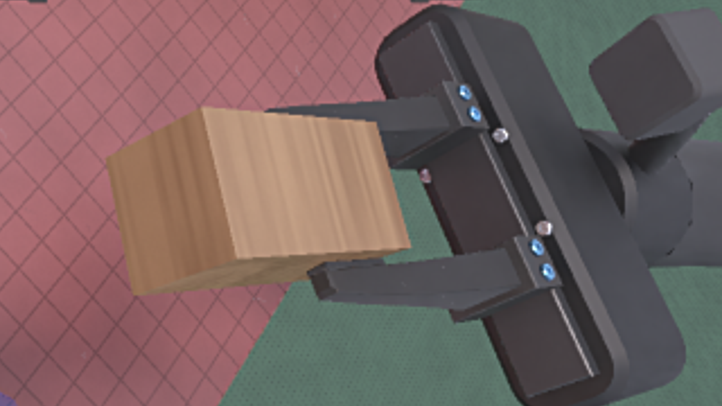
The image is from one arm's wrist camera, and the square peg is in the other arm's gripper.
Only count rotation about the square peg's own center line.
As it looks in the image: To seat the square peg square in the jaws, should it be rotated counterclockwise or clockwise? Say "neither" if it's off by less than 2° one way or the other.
Counterclockwise

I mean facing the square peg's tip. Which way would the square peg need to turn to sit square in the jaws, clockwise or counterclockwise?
Counterclockwise

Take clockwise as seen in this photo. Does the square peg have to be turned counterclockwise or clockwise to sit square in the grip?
Counterclockwise
